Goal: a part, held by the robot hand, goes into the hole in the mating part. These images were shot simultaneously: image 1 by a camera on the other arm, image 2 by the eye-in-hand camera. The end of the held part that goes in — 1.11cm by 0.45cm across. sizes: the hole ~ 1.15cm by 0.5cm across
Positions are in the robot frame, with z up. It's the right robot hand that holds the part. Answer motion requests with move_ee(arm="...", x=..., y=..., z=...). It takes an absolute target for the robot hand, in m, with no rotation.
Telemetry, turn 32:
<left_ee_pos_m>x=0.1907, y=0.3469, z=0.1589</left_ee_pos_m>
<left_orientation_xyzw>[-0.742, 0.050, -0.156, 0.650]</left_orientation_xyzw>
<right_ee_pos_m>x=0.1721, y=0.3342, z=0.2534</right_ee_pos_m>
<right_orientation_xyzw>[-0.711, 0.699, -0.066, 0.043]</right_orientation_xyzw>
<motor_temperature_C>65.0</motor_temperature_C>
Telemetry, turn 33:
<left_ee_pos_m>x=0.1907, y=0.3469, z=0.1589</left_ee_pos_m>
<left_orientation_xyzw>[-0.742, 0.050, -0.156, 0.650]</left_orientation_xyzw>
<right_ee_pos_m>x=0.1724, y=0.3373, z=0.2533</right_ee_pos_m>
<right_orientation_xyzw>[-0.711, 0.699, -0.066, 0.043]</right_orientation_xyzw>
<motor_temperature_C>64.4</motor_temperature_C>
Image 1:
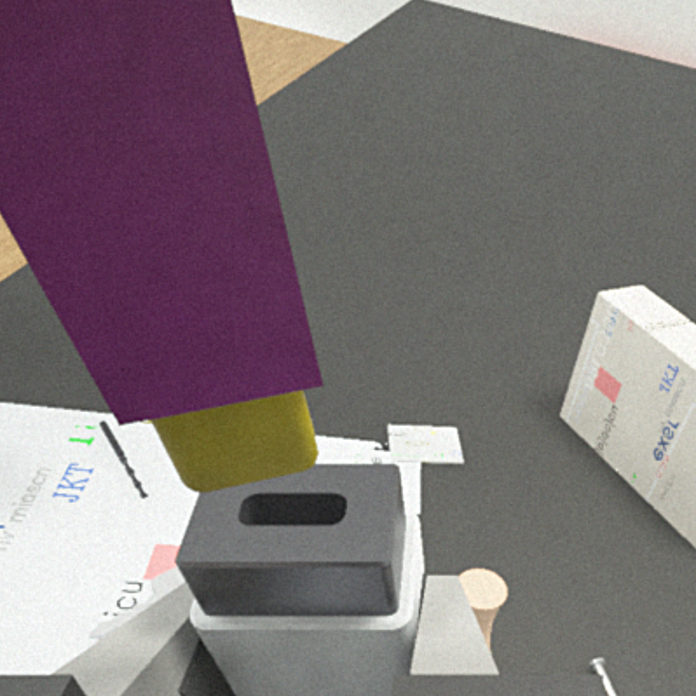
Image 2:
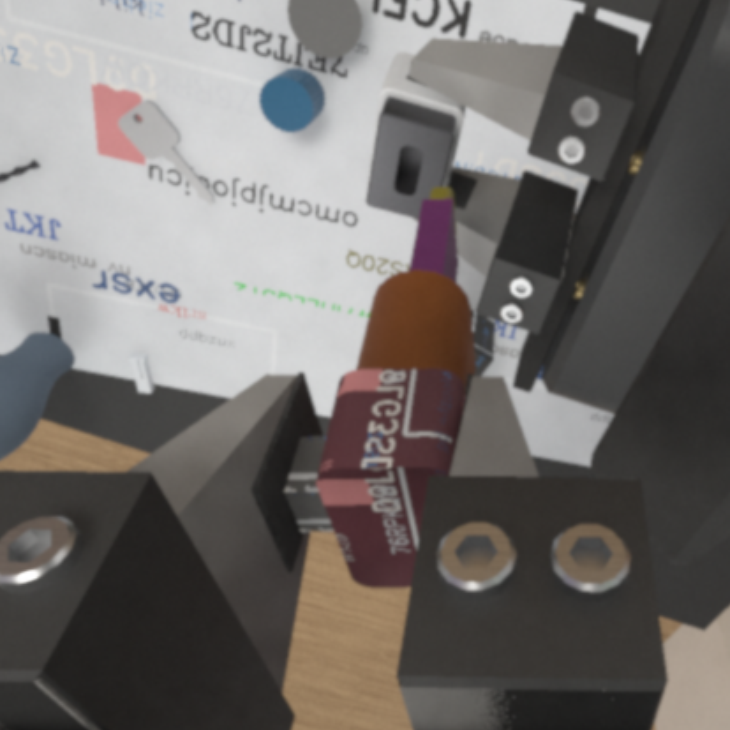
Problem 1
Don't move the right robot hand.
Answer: move_ee(arm="right", x=0.1724, y=0.3373, z=0.2533)
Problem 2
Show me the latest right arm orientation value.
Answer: [-0.711, 0.699, -0.066, 0.043]
